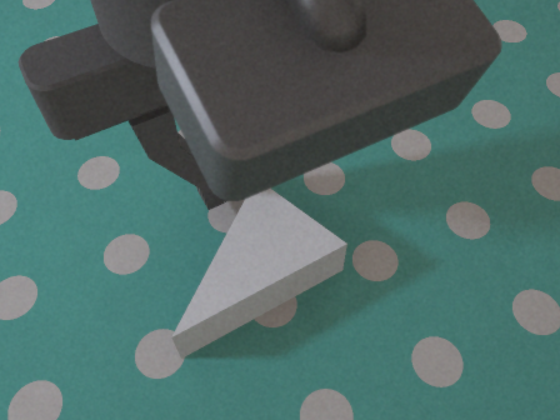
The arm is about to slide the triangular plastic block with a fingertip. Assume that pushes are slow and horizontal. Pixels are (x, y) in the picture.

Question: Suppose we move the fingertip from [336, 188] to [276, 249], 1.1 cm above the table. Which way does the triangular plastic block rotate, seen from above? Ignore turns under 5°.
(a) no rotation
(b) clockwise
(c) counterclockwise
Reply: a
